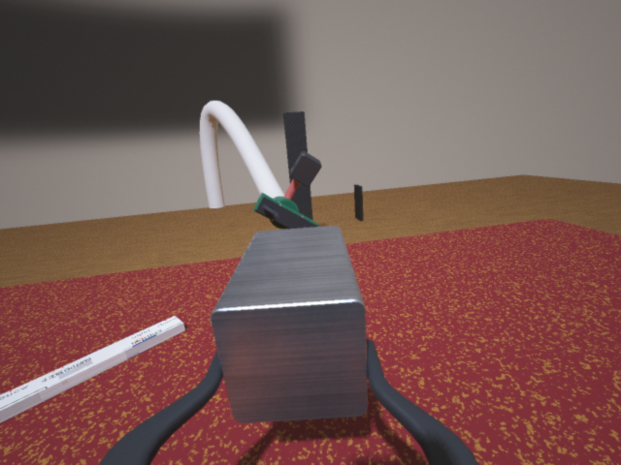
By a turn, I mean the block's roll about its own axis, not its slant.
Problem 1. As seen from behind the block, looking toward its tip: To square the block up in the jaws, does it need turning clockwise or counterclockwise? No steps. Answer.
clockwise
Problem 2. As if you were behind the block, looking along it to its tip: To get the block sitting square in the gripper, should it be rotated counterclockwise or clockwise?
clockwise
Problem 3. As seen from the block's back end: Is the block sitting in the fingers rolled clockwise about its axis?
no
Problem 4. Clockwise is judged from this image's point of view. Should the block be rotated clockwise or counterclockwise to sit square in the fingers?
clockwise
